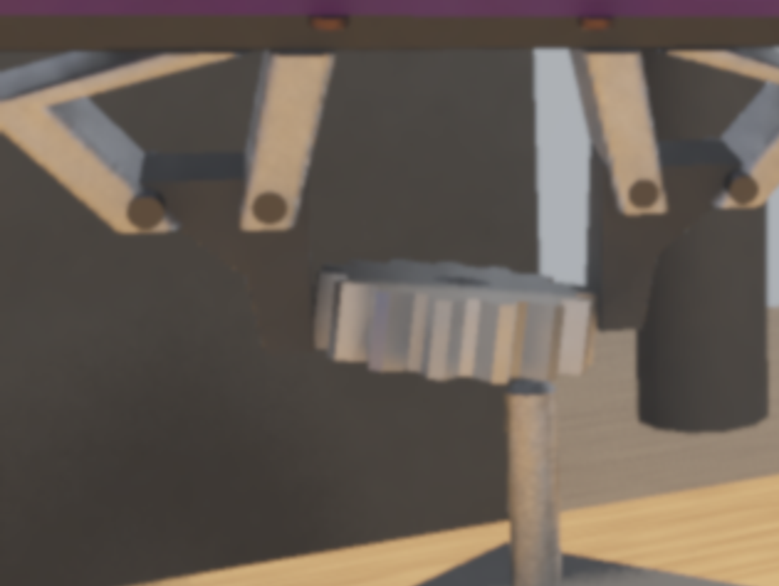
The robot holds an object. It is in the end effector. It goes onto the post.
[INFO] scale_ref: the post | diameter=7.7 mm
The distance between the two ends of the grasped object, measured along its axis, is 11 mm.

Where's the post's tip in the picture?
(530, 379)
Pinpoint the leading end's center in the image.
(454, 352)
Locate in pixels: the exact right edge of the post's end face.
(545, 379)
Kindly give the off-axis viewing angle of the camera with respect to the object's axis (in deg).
79
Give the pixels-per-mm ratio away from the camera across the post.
1.5
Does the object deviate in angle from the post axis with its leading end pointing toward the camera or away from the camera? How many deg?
1 degree toward
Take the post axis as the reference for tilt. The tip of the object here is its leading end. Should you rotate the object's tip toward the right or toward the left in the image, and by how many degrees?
Toward the right, 8°
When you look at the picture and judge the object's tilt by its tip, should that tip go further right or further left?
The tip should go further right.
